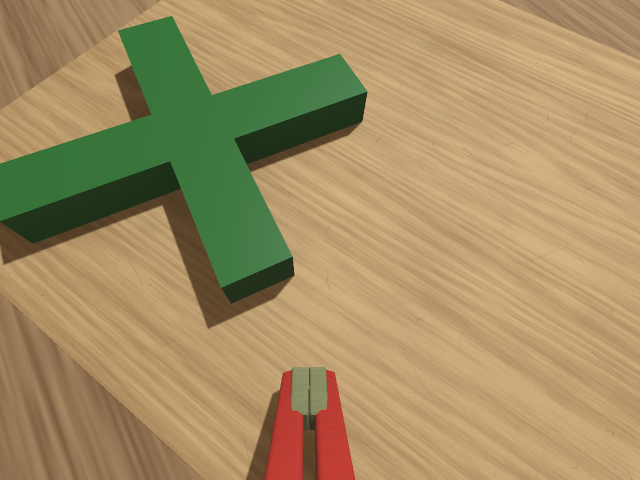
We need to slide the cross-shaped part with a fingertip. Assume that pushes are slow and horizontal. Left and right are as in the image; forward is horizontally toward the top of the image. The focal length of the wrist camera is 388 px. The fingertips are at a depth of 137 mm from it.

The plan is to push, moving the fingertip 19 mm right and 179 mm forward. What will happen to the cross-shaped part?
It slides, and turns counterclockwise by about 20° (seen from above).

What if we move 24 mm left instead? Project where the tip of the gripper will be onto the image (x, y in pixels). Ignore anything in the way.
[241, 374]

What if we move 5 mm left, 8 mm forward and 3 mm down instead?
[294, 351]

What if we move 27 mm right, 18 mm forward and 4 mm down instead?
[379, 326]
